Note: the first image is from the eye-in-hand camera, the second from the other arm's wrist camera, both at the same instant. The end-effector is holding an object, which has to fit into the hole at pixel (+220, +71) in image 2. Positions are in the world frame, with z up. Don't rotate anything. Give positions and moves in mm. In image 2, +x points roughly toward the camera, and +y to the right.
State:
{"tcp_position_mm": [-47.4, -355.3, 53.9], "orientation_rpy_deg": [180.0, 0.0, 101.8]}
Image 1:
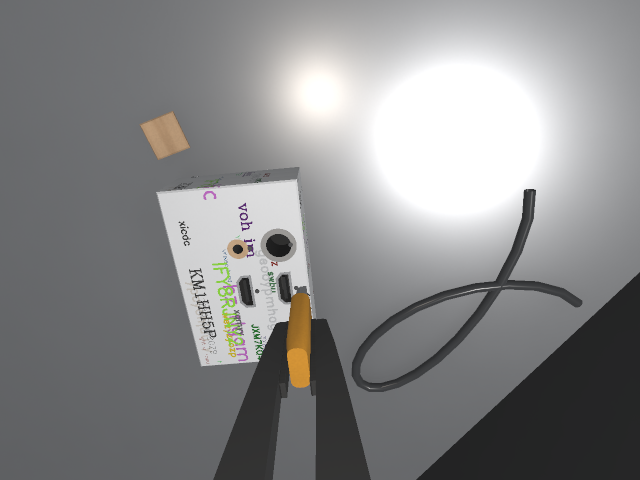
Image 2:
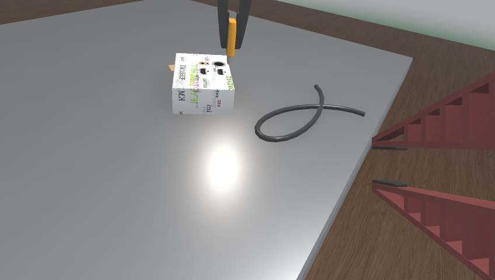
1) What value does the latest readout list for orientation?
[180.0, 0.0, 101.8]
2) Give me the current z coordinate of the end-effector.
53.9 mm
